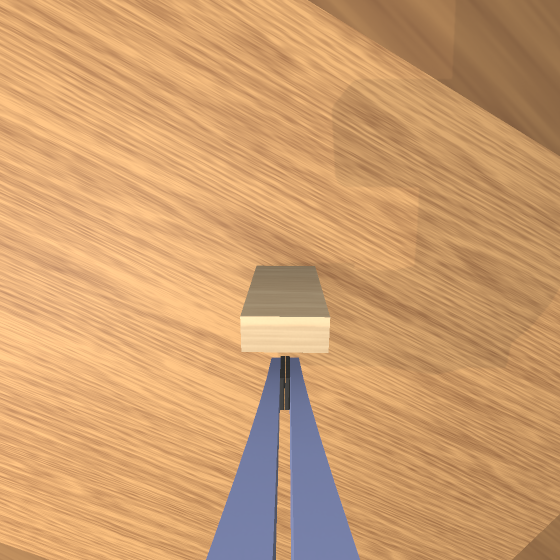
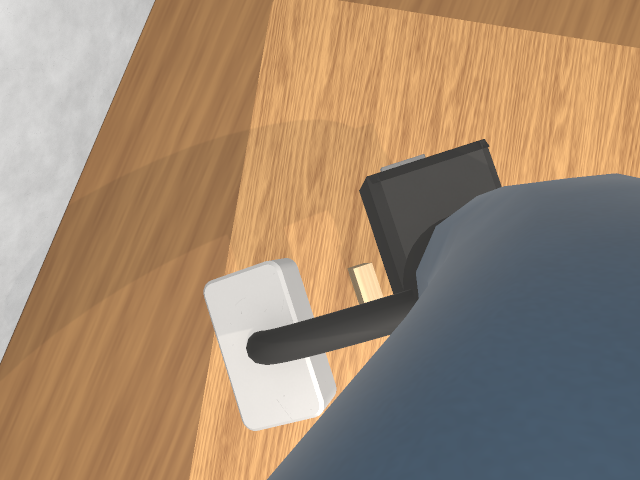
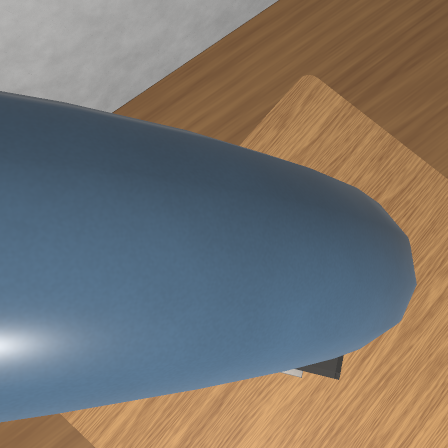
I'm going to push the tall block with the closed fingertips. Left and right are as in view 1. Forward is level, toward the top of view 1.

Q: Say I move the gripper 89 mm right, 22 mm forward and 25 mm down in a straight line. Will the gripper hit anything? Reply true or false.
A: false
